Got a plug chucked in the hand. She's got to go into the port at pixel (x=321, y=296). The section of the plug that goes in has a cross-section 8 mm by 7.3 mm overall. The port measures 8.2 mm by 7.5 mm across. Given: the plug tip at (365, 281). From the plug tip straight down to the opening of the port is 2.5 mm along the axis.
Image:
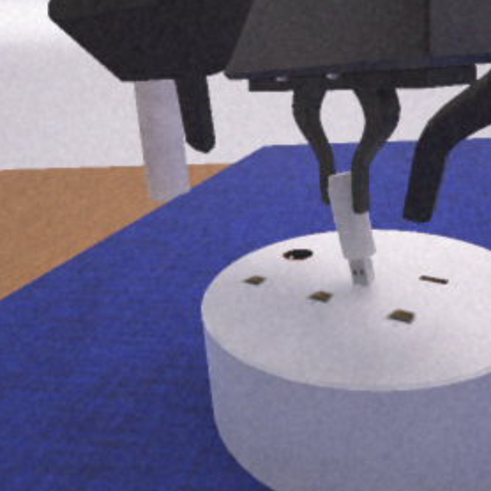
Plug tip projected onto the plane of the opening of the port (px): (366, 287)
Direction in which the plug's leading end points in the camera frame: [0.23, 0.97, 0.10]

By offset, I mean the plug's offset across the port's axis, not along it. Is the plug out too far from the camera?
Yes
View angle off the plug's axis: 71°
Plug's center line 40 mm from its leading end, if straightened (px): (363, 192)

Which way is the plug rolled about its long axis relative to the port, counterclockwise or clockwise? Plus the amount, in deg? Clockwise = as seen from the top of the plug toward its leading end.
Hard to tell from this view: somewhere between 28° clockwise and 16° counterclockwise. A closer look or another angle would help.
